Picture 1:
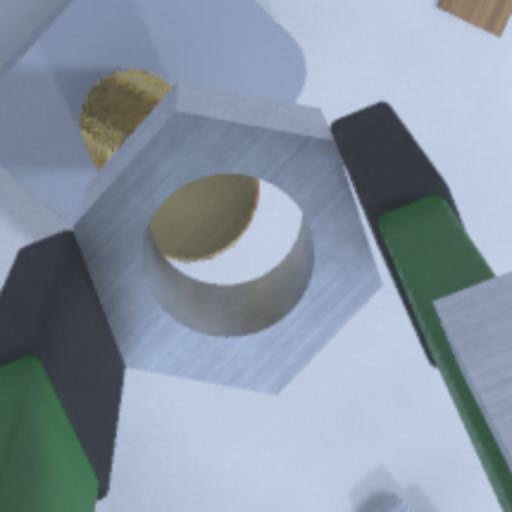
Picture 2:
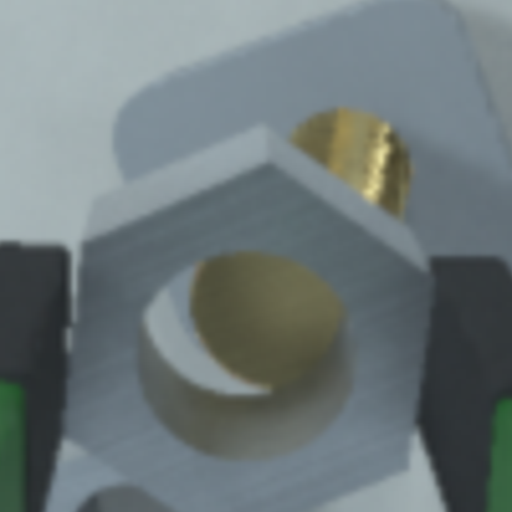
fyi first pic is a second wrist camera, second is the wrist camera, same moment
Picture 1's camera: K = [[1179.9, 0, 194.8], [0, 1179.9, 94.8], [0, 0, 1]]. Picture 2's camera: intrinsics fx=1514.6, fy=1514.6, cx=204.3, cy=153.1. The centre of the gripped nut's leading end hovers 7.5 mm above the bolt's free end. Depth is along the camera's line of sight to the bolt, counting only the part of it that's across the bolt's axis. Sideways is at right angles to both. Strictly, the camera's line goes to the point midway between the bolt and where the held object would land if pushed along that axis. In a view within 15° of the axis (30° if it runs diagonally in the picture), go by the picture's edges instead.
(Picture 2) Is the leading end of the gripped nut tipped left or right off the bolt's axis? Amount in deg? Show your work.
Leading end at x=242, y=300
20 mm back along its center line: x=246, y=357
If it were straight, that would be at x=210, y=355
The difference has a component of 32.5 px right
At about 9.17 px/mm, that's 32.5 / 9.17 = 3.5 mm
Its back end leans asin(3.5 / 20) = 10° that way, so its leading end points left
Answer: 10° left

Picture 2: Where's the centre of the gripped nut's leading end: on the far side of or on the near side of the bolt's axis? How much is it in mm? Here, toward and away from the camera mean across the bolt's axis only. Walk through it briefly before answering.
Picture 2: leading end at x=242, y=300, bolt at x=276, y=307
Picture 1: leading end at x=225, y=211, bolt at x=191, y=193
Let g be the gap along the axis, d the offset away from picture 2's camera, and s the offset to the right in picture 2
s ≈ -4.1 mm
In picture 2 it looks 1.2 mm out along the axis: 0.34 g + 0.94 d + 0.03 s = 1.2
In picture 1 it looks 5.5 mm out along the axis: 0.28 g - 0.74 d - 0.62 s = 5.5
Solving: g = 7.3 mm, d = -1.2 mm
Answer: 1.2 mm to the near side

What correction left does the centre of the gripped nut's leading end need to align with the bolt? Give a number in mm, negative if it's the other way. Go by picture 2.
-4.1

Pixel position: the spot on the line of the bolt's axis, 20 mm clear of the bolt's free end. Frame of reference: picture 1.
x=215, y=223

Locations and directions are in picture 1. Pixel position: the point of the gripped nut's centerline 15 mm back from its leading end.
x=227, y=243

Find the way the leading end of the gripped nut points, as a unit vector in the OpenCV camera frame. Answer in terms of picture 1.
[0.00, -0.21, 0.98]

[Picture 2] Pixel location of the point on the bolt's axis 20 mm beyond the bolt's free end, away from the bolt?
x=249, y=360

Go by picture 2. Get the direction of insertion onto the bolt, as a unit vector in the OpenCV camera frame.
[0.20, -0.20, 0.96]

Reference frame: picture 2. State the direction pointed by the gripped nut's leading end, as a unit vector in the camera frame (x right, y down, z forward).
[0.00, -0.21, 0.98]

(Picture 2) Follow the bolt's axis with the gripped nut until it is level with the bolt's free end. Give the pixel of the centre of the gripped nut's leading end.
x=253, y=283

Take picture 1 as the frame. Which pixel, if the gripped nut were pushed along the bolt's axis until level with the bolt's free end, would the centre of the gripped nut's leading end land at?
x=215, y=201

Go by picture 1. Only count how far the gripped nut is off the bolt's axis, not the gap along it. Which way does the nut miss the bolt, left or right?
right

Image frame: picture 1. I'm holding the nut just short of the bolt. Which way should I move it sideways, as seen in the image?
Left.
